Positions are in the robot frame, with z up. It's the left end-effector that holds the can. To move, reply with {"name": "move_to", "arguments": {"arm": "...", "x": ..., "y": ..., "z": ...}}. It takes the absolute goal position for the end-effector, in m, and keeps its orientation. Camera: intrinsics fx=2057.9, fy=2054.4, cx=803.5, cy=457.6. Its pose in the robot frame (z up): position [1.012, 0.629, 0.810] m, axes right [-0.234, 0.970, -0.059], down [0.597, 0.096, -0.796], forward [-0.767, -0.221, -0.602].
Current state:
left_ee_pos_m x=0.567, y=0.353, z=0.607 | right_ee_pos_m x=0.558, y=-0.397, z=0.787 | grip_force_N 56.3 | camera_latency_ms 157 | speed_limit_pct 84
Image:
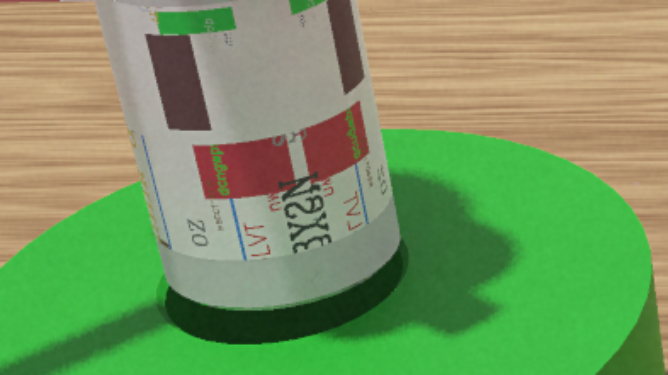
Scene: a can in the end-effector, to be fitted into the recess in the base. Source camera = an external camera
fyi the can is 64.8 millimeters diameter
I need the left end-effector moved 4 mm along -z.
{"name": "move_to", "arguments": {"arm": "left", "x": 0.567, "y": 0.353, "z": 0.603}}
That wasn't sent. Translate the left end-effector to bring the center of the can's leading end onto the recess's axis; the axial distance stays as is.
{"name": "move_to", "arguments": {"arm": "left", "x": 0.569, "y": 0.352, "z": 0.607}}
